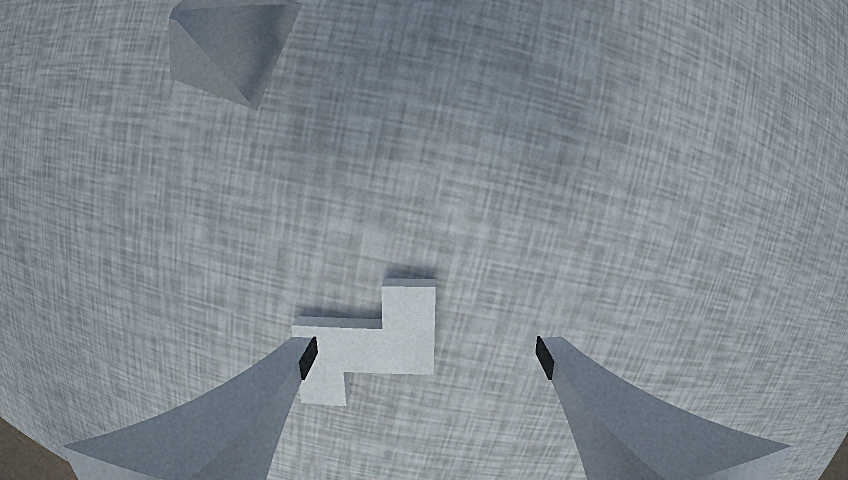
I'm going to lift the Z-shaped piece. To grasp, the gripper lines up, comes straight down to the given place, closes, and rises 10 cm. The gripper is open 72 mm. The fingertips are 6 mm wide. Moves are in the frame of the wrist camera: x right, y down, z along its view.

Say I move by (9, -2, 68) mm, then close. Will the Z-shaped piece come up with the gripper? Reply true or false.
true
